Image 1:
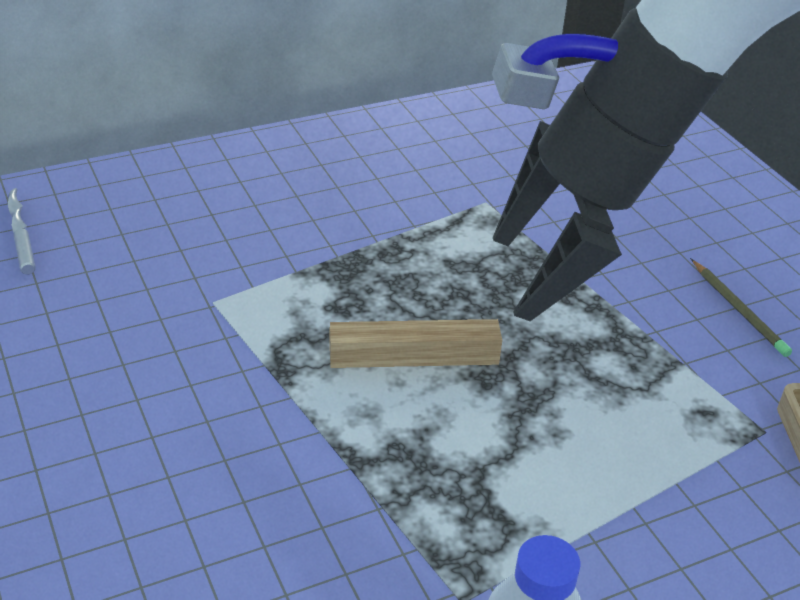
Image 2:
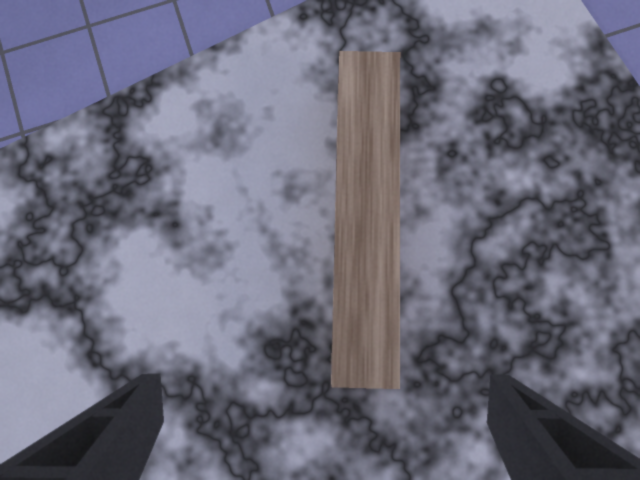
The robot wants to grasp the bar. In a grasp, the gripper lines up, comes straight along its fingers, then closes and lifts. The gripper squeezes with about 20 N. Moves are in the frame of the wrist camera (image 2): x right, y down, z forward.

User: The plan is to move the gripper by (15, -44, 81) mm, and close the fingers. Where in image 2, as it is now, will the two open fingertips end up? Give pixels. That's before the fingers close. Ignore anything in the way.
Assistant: (259, 227) and (466, 227)

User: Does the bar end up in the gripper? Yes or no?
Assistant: Yes

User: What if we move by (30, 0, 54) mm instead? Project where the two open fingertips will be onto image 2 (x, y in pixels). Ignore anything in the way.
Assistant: (294, 355) and (530, 355)

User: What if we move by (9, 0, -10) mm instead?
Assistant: (190, 409) and (540, 410)

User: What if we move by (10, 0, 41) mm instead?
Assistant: (228, 362) and (481, 363)

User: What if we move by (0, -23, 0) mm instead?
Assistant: (162, 305) and (488, 306)

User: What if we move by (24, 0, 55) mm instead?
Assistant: (276, 353) and (511, 354)

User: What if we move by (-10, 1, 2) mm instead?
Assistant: (123, 400) and (444, 401)
